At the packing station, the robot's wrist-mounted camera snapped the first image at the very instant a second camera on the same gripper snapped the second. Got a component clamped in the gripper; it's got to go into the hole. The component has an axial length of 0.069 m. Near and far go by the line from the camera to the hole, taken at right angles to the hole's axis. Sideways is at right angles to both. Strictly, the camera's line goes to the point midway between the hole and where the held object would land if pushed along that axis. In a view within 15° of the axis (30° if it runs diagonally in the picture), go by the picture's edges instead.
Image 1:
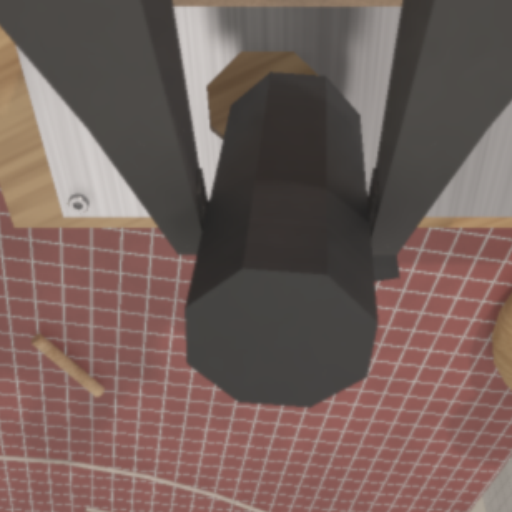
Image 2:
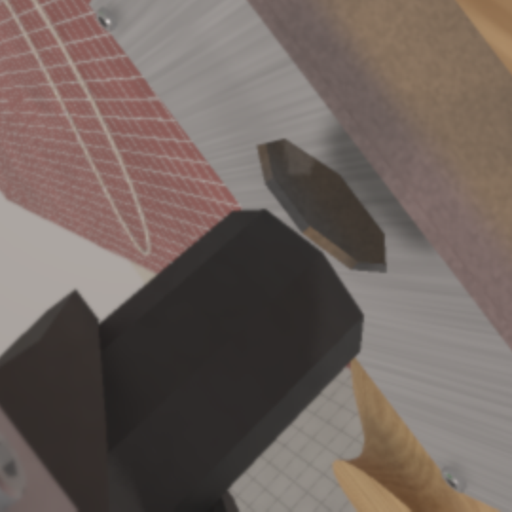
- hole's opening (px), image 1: (268, 108)
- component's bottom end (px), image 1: (293, 133)
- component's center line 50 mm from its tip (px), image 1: (284, 267)
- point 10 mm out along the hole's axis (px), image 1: (267, 130)
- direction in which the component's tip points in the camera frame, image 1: [0.04, -0.63, 0.78]
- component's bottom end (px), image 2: (294, 278)
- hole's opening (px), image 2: (319, 206)
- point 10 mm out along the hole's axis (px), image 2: (281, 241)
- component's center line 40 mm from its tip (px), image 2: (123, 437)
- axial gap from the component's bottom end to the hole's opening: 13 mm
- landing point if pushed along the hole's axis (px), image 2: (341, 233)
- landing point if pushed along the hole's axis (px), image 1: (293, 106)
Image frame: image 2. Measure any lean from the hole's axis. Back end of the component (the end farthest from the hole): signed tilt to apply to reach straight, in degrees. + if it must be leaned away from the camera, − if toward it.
5°
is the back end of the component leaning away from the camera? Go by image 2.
no
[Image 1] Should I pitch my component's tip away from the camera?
No.
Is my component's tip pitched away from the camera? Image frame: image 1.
Yes.
